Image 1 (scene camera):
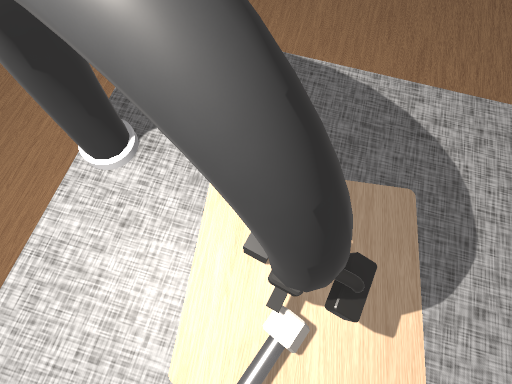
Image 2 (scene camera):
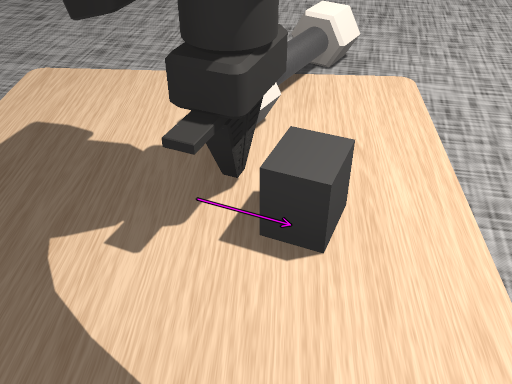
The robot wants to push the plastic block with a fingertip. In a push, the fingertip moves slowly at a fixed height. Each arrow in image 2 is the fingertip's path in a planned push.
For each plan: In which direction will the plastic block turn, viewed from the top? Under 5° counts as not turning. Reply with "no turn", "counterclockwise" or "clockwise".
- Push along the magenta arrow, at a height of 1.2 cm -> counterclockwise
